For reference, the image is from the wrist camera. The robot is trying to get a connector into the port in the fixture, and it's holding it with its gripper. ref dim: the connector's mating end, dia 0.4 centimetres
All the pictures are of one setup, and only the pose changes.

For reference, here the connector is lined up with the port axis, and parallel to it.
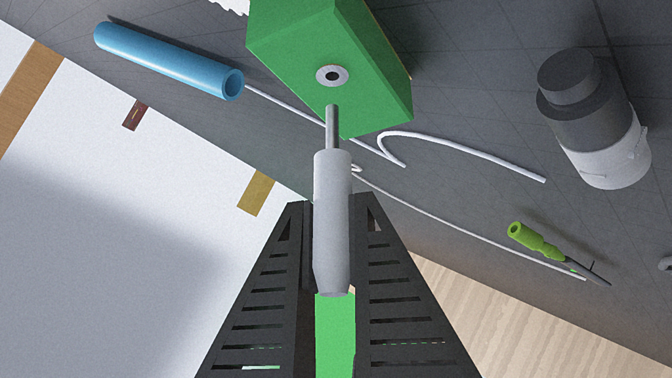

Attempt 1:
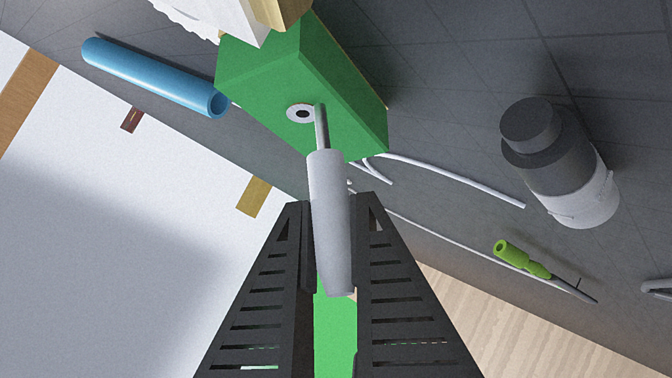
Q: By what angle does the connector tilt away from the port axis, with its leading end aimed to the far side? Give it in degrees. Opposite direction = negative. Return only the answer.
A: -2
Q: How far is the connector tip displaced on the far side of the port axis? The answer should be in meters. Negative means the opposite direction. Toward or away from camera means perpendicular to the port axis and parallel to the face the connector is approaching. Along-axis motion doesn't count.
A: -0.0062
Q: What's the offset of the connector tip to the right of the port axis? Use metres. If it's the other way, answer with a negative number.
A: 0.0051
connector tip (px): (319, 105)
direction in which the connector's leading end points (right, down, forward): [-0.11, -0.92, 0.38]
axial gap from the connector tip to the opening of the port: 0.0009 m

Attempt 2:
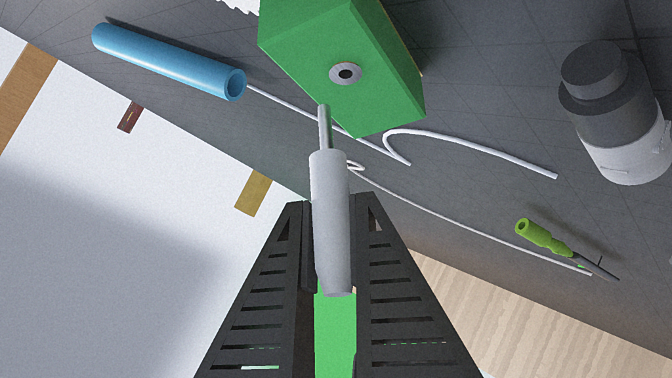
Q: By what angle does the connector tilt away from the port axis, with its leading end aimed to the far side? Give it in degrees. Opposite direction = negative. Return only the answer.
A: 0
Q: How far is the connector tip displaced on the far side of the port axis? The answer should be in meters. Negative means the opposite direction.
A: 0.0025
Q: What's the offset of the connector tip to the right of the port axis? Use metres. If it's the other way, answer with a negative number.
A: -0.0070
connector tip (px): (323, 106)
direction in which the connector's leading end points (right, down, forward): [-0.07, -0.91, 0.40]
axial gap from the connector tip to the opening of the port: 0.0099 m

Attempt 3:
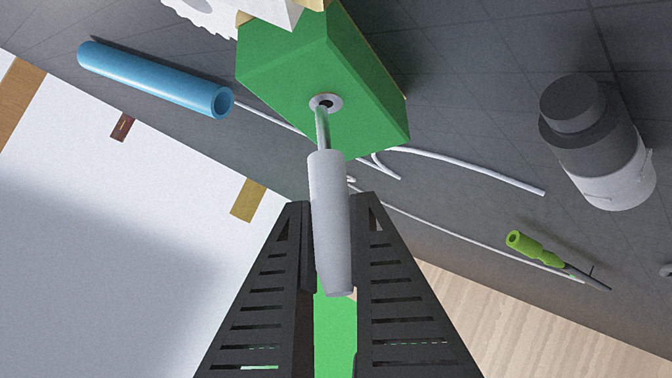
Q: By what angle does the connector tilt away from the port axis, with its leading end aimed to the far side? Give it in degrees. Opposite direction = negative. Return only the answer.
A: 0
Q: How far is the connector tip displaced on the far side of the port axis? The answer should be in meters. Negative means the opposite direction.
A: 0.0005
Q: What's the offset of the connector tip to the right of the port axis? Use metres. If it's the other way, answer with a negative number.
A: -0.0017
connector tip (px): (320, 107)
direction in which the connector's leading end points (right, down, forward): [-0.10, -0.90, 0.42]
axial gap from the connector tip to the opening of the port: 0.0009 m

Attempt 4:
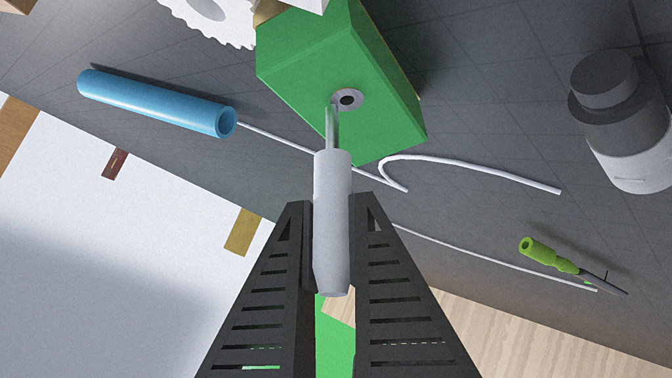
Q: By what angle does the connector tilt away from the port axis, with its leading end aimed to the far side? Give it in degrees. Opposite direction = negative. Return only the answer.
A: -4
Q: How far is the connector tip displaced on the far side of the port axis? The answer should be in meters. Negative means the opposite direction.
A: 0.0013
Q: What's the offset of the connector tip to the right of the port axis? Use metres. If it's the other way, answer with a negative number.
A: -0.0047
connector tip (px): (332, 106)
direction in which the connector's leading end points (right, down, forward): [-0.01, -0.91, 0.41]
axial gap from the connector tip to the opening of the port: 0.0003 m

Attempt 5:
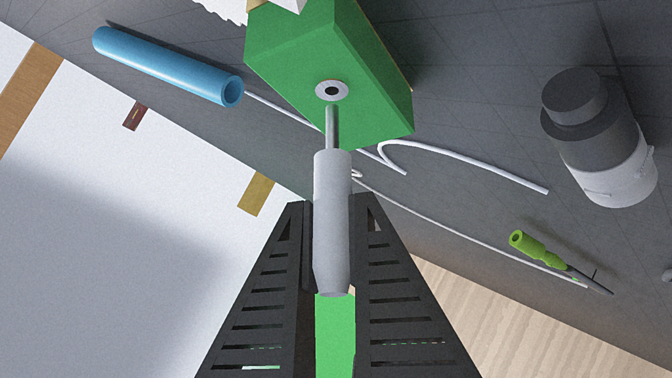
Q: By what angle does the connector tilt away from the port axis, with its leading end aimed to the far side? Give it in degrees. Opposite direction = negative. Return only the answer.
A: 0
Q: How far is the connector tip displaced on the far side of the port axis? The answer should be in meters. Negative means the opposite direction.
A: 0.0001
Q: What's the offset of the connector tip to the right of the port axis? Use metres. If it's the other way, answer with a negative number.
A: 0.0002
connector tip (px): (332, 106)
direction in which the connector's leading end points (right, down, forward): [-0.01, -0.91, 0.41]
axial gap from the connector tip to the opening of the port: 0.0057 m

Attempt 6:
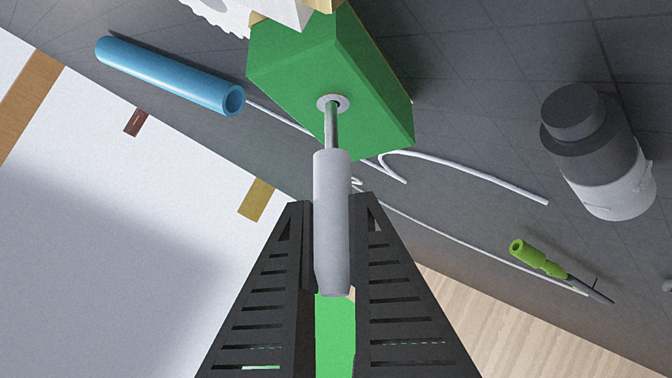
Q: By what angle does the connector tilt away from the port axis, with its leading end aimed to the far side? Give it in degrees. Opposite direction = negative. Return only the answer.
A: -3
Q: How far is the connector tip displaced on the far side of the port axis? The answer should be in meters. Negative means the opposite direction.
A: -0.0040
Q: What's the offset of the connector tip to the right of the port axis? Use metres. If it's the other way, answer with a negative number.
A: -0.0007
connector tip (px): (330, 103)
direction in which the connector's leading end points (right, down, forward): [-0.02, -0.93, 0.37]
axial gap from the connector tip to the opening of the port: 0.0027 m

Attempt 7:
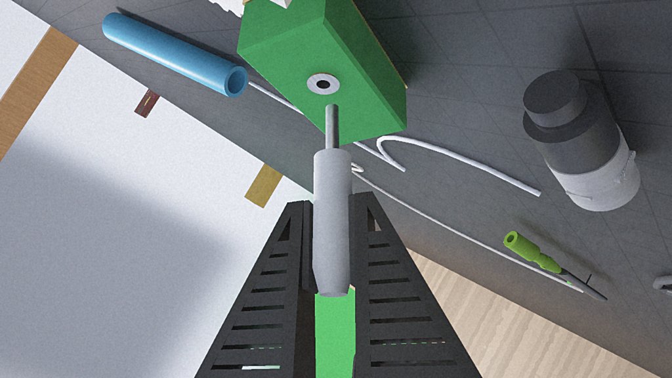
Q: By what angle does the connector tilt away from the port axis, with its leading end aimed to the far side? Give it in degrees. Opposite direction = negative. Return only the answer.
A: 1
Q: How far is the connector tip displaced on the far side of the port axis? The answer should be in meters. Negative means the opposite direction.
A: -0.0014
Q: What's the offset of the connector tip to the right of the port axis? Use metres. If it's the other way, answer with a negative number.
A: 0.0033
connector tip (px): (332, 106)
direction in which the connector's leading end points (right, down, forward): [-0.01, -0.91, 0.41]
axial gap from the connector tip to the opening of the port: 0.0090 m
